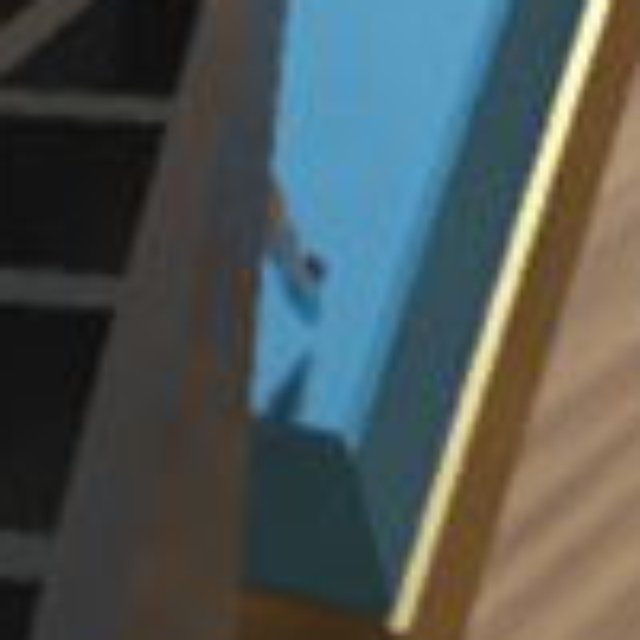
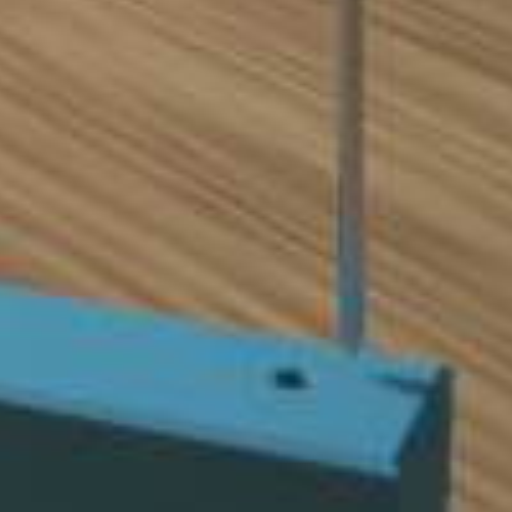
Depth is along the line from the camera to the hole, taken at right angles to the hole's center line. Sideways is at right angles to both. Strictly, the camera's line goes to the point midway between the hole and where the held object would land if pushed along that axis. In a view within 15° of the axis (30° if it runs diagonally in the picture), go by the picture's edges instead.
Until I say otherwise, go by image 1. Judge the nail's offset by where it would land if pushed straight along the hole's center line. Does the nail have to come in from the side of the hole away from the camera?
No
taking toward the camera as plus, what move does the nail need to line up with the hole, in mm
-4.8 mm
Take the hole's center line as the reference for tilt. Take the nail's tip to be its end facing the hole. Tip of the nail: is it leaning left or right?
Right.
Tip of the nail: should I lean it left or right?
Left.
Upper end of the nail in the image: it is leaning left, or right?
left
